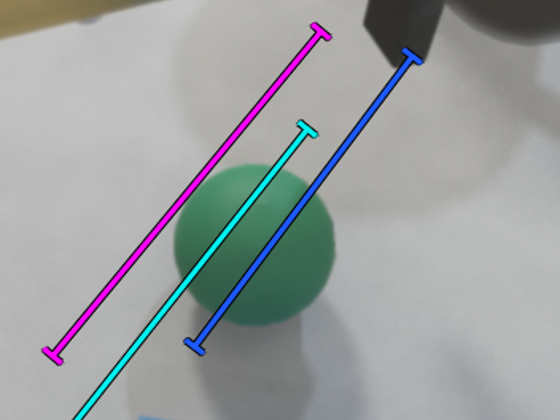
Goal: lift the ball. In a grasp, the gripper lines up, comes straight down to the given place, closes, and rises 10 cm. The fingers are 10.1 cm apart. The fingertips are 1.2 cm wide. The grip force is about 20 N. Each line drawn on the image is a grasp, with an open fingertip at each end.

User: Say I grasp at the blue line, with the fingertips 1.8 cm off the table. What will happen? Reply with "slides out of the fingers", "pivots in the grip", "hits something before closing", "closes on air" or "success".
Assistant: success
